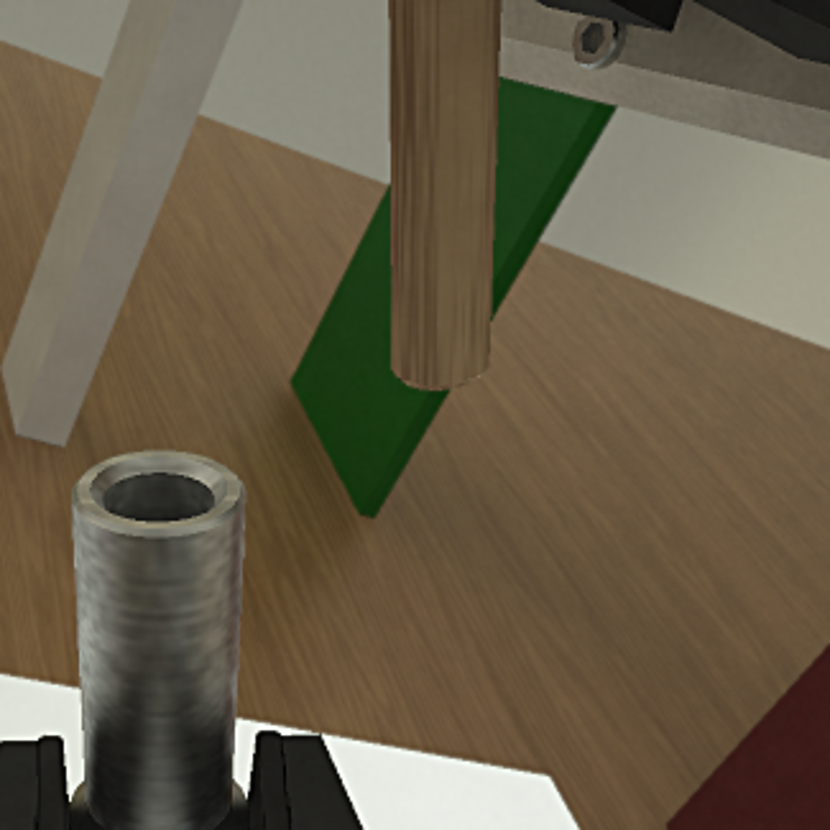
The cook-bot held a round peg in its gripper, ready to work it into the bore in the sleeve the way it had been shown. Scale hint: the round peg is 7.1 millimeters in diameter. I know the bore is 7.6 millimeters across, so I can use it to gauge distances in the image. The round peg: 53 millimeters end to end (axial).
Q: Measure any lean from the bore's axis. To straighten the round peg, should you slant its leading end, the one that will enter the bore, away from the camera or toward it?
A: away
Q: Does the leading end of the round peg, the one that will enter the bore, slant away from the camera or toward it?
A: toward
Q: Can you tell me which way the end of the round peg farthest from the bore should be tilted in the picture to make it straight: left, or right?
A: Right
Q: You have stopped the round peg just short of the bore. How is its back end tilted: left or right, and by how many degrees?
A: Left, 7°
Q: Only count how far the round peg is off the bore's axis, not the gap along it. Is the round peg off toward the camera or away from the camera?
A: away from the camera
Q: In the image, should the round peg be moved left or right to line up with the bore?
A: Left
